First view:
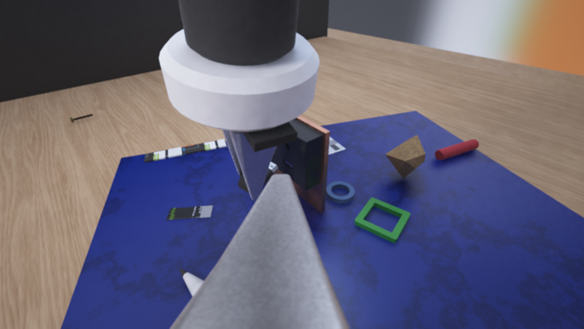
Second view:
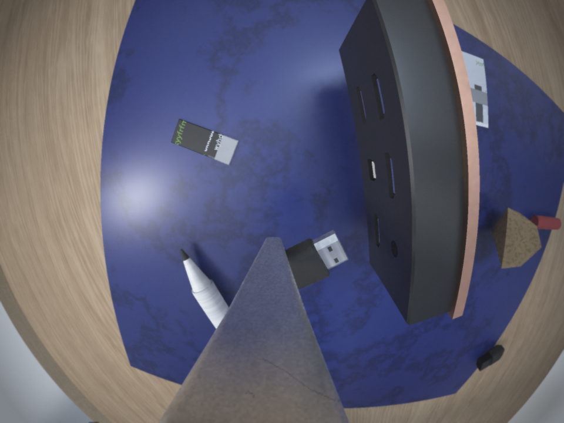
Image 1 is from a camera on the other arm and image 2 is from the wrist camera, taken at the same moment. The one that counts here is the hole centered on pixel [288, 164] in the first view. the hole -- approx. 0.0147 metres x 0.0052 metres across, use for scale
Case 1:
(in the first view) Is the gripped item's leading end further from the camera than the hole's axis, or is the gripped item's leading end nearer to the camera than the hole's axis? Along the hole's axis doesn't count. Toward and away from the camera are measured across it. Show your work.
The first view: tip at [271, 164], hole at [288, 164]
The second view: tip at [342, 246], hole at [377, 231]
Let g be the gap along the axis, d the offset away from the first view's camera, and s the offset downward in the first view
s ≈ -5.8 mm
In the first view it looks 12.2 mm out along the axis: 0.88 g + 0.48 d + 0.01 s = 12.2
In the second view it looks 3.1 mm across the axis (down is positive): -0.96 d + 0.29 s = 3.1
Solving: g = 16.6 mm, d = -5.0 mm
Final answer: Nearer
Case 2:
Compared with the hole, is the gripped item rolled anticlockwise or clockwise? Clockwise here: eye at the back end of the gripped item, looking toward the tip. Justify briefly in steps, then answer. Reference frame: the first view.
Across its tip, its midline runs from [264, 160] to [278, 168]
Matched to the hole, that would run from [265, 161] to [278, 166]
So it's rolled about 11° clockwise
Final answer: Clockwise
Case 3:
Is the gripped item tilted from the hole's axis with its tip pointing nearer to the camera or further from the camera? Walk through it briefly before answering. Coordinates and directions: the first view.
If it were straight, the gripped item would be seen about 64° from end-on
It's seen about 51° from end-on
Its back end leans 64 - 51 = 13° nearer to the camera, so its tip points further from the camera
Final answer: Further
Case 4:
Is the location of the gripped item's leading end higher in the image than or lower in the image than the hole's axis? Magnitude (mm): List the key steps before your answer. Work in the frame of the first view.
Tip at [271, 164], hole at [288, 164]
Gap along the axis ≈ 16.8 mm
Pushed straight in, it lands at [287, 156]
Its miss has a component of 6.7 px toward the top of the picture
Scale that way ≈ 1.16 px/mm
Offset = 6.7 / 1.16 = 5.8 mm
Final answer: 5.8 mm higher
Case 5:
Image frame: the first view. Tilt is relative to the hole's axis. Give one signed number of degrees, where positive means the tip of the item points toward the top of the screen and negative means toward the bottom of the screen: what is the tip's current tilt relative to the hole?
13
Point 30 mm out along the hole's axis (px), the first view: [258, 177]
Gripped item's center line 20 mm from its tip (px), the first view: [256, 177]
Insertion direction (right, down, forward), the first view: [0.79, -0.37, 0.49]
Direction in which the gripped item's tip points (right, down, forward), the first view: [0.55, -0.51, 0.66]
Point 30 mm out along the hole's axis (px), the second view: [306, 244]
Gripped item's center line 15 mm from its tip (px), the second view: [306, 263]
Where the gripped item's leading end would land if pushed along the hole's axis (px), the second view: [383, 238]
